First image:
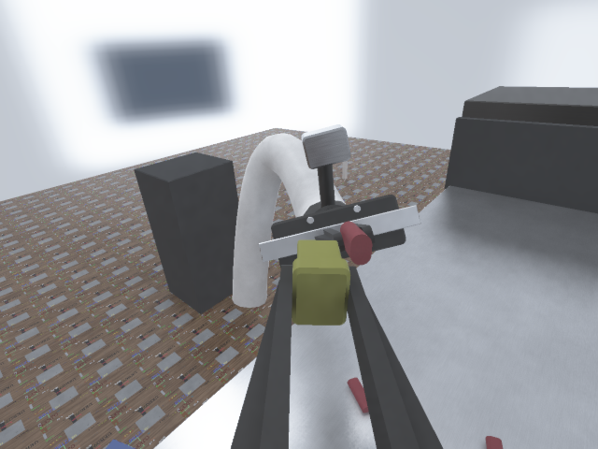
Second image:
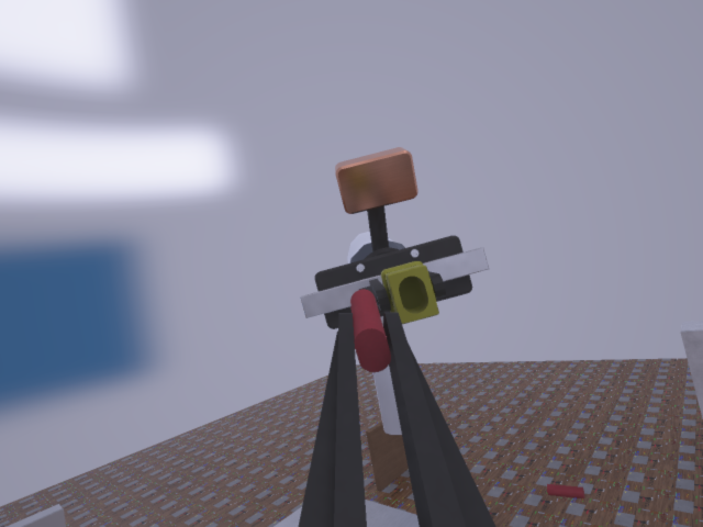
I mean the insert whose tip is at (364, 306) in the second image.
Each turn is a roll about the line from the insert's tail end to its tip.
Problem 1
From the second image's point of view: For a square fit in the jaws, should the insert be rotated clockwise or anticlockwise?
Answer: Clockwise
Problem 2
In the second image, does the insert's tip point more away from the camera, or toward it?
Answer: Away
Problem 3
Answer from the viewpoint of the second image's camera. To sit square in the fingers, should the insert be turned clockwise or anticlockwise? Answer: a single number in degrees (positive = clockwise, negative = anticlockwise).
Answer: 15.3
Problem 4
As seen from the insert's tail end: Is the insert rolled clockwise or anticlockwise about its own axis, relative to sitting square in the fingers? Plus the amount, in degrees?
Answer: 15.3° anticlockwise
